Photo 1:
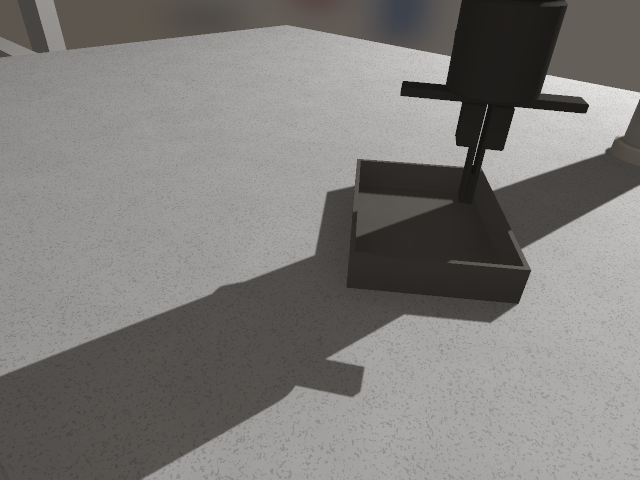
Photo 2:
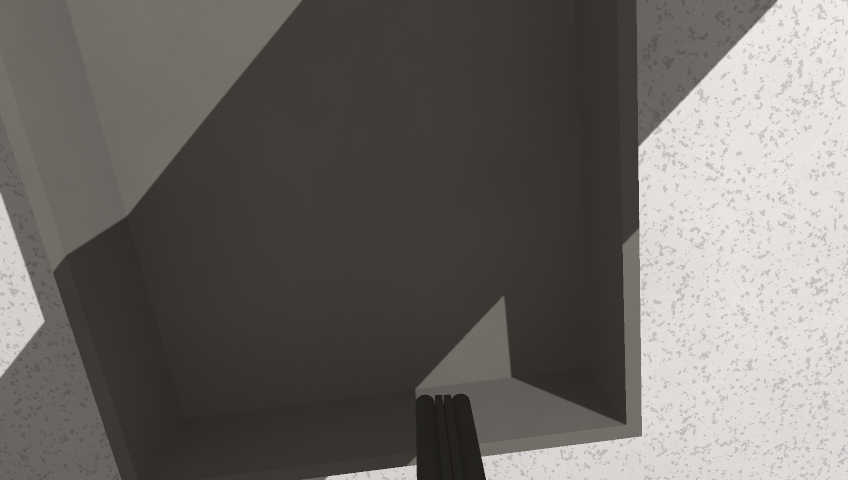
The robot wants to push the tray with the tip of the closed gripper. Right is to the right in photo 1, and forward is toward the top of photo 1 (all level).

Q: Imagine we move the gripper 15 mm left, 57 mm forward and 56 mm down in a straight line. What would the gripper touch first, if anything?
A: Nothing
